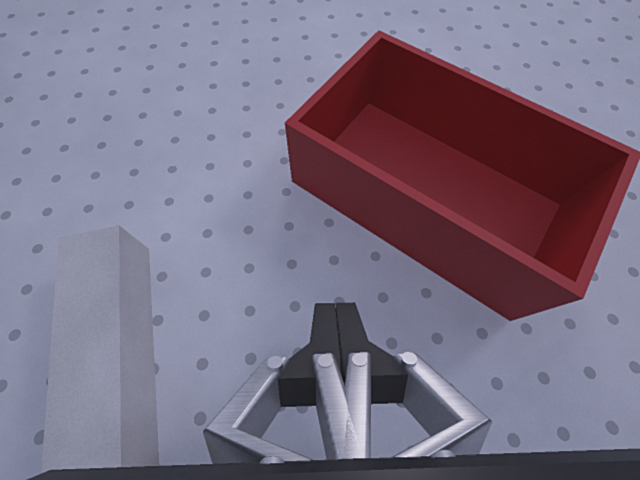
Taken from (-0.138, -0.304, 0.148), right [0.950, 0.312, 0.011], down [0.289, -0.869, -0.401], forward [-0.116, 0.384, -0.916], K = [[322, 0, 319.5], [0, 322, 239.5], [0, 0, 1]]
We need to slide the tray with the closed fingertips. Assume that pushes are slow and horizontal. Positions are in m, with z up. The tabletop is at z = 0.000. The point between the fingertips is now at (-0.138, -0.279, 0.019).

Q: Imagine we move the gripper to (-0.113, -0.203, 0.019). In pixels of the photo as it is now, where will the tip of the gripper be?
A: (431, 179)

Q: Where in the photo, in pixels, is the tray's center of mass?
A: (437, 175)

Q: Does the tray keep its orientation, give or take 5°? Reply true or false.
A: true
